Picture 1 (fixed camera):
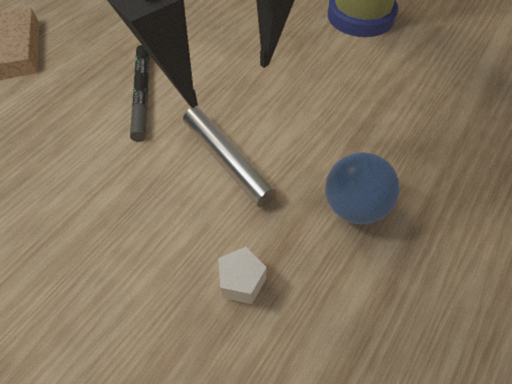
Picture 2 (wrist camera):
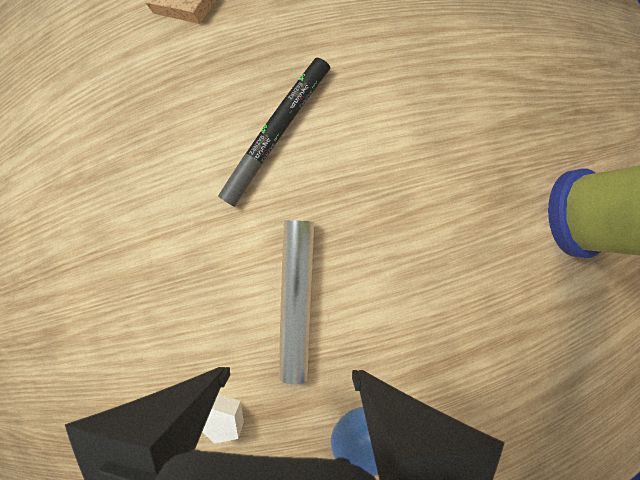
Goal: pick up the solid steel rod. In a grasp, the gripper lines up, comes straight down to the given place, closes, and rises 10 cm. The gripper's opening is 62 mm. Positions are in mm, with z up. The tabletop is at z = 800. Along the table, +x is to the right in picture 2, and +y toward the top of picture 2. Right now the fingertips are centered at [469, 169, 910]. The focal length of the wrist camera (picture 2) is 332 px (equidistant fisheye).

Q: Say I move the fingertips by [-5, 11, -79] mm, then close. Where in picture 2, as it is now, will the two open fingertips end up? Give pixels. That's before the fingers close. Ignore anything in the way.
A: [247, 312] and [332, 314]

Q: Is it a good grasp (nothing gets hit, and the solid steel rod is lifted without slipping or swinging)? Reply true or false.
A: false

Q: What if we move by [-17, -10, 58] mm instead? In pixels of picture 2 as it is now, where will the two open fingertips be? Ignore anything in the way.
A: [158, 449] and [322, 465]

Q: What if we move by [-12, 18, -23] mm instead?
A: [217, 324] and [326, 327]

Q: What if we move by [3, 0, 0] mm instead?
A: [235, 371] and [357, 373]

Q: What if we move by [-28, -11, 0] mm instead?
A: [182, 385] and [296, 393]

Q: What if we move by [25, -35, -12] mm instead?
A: [282, 417] and [389, 414]

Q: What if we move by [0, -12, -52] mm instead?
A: [249, 355] and [342, 357]

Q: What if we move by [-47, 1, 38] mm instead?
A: [114, 391] and [245, 409]

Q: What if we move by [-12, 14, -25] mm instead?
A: [218, 331] and [326, 334]
